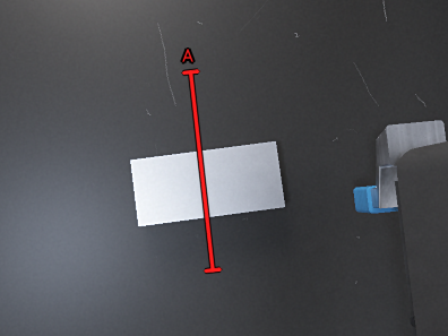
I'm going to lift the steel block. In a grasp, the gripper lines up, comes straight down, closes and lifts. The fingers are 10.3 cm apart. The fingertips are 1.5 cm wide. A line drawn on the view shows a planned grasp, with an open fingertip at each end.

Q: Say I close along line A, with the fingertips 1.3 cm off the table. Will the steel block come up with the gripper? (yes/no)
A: yes
